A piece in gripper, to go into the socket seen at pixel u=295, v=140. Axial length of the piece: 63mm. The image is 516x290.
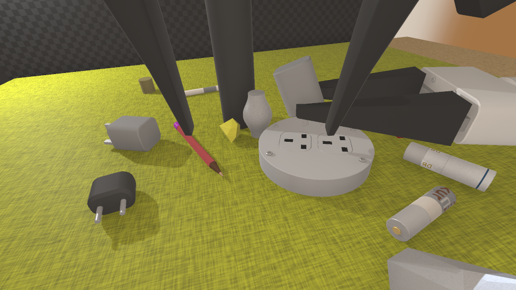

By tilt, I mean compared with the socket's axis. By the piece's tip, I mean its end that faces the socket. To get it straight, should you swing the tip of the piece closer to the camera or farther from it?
farther
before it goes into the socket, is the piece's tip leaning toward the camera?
yes
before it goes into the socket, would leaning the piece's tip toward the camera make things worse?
yes
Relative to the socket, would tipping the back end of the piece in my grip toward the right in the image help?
Yes
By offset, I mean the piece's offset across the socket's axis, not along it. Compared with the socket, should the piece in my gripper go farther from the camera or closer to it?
It should go farther from the camera.
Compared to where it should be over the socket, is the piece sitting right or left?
right
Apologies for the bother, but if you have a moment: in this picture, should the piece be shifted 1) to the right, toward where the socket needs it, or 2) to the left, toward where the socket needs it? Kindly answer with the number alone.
2
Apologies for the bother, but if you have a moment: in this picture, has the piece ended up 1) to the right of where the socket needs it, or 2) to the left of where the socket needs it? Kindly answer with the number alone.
1
